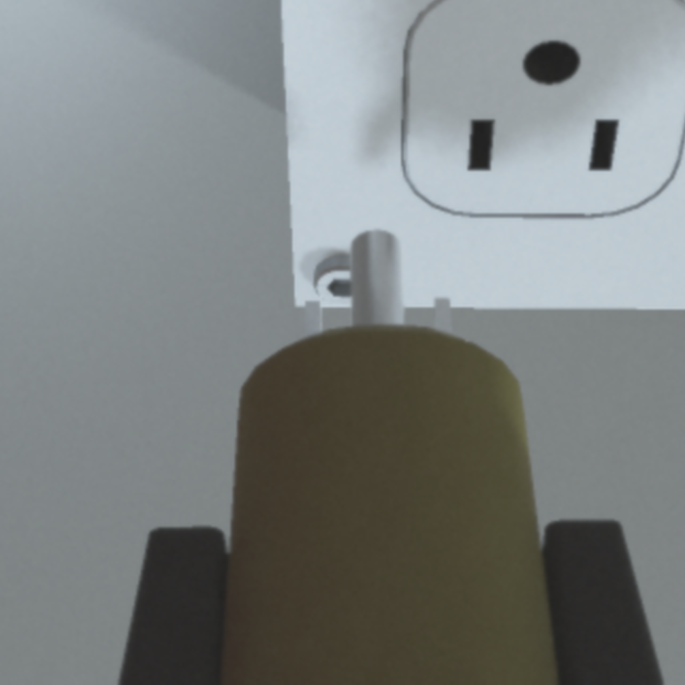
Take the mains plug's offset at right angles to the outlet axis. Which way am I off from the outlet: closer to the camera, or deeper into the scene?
Deeper into the scene.
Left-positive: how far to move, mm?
-18 mm
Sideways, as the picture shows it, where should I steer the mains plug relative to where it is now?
Further right
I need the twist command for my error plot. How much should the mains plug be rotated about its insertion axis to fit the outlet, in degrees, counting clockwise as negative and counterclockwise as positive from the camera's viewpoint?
-2°
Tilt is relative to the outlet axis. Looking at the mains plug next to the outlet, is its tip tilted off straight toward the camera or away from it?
Its tip is tilted off toward the camera.
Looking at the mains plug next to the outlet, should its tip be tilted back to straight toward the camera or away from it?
Its tip should be tilted back away from the camera.
